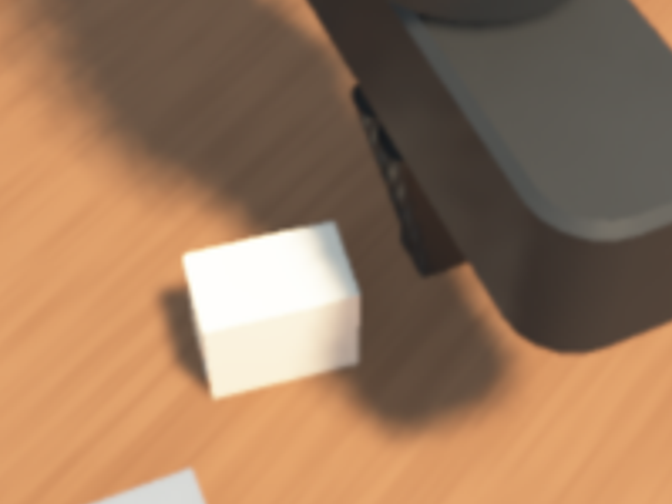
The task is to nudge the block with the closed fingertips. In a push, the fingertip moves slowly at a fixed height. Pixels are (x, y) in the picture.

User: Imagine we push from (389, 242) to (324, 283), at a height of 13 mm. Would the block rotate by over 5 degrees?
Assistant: No
